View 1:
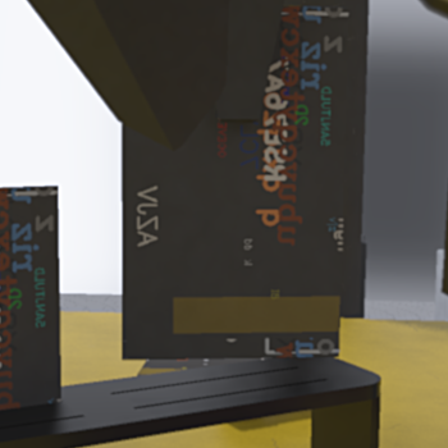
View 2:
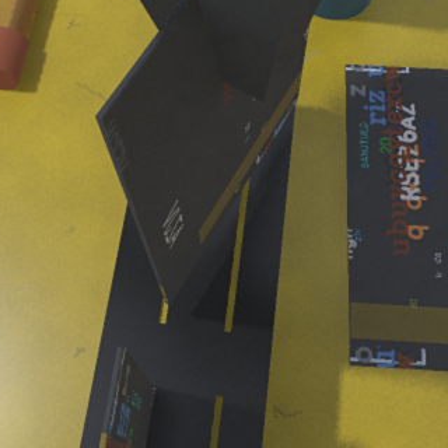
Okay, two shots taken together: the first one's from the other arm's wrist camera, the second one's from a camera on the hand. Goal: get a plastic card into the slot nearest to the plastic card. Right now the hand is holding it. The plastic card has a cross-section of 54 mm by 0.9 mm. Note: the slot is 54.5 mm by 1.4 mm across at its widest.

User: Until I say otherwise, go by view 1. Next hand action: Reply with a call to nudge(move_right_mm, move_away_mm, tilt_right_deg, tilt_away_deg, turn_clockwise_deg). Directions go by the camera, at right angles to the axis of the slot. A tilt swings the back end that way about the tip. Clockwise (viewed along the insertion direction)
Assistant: nudge(1.0, -1.3, 0, -1, -24)
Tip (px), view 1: (232, 358)
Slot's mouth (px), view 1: (235, 392)
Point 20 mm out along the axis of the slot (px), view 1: (236, 314)
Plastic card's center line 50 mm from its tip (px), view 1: (234, 156)
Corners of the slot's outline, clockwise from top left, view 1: (136, 406), (322, 379), (325, 380), (139, 408)
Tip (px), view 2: (235, 196)
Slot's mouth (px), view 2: (242, 208)
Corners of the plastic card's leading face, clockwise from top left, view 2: (291, 103), (294, 105), (173, 300), (169, 297)
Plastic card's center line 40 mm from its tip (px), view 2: (235, 113)
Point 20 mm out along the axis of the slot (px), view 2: (245, 176)
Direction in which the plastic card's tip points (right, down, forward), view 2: [0.01, 0.45, 0.89]
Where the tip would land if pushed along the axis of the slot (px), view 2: (235, 208)
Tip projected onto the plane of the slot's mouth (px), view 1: (231, 391)
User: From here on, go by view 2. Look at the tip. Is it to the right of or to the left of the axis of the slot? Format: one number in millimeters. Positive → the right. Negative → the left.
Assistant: -1.7
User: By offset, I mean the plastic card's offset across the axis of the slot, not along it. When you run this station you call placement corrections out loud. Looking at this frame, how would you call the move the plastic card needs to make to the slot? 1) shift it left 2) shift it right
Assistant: 2
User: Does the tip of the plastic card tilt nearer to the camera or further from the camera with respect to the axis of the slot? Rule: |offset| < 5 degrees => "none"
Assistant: none
